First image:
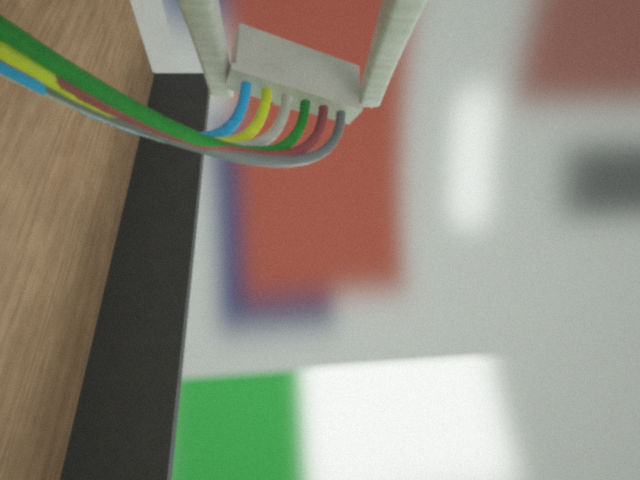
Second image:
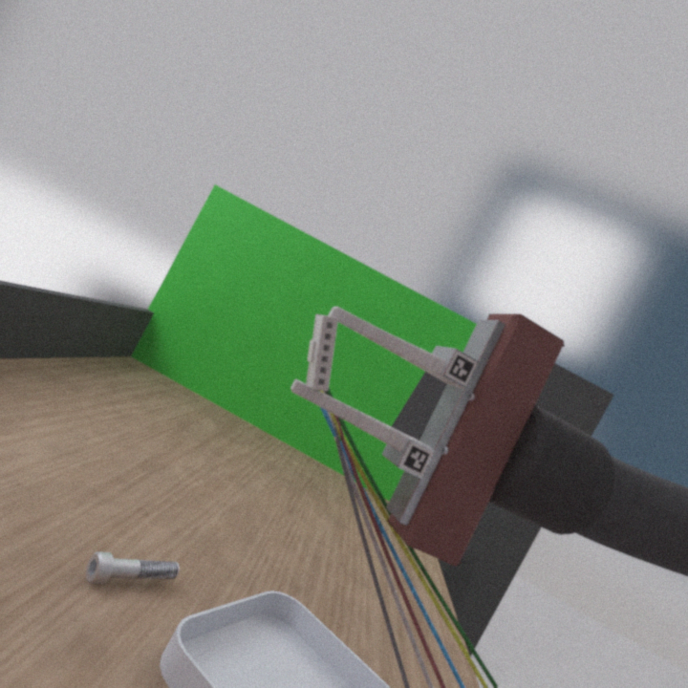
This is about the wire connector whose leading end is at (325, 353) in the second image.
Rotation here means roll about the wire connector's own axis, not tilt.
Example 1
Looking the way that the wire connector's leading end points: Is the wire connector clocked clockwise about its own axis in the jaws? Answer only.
Yes

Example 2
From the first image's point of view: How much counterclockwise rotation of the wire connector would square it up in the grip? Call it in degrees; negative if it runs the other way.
+20

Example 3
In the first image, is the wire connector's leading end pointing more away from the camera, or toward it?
Away

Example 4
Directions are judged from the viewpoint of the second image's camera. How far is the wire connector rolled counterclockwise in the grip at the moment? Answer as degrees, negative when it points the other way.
+20

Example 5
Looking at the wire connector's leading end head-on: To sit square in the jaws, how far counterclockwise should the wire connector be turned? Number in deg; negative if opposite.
-20
